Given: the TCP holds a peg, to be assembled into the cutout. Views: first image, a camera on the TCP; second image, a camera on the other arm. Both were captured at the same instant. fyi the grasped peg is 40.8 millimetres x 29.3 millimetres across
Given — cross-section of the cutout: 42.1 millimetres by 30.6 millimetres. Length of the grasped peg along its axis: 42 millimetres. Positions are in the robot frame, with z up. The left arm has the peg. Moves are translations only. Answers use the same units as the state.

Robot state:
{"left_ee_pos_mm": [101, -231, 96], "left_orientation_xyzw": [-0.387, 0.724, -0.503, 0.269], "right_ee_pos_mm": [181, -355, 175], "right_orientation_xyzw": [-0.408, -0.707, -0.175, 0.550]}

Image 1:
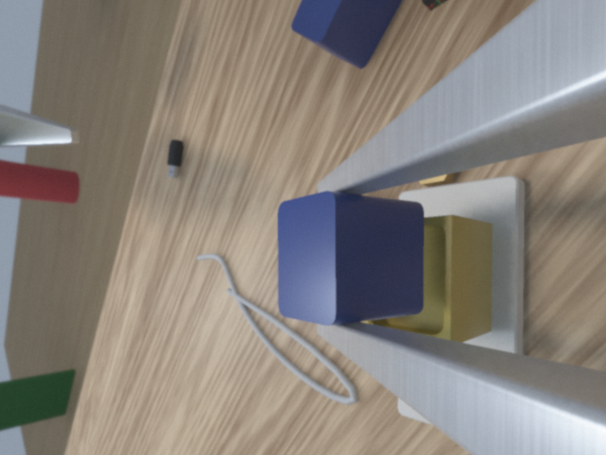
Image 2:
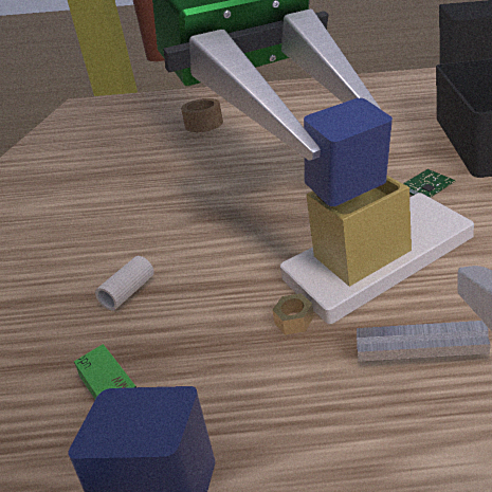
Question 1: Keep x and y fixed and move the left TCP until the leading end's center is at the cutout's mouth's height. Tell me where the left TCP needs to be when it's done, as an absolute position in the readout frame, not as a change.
[101, -231, 86]

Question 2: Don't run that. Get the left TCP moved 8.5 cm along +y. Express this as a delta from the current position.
[0, 85, 0]
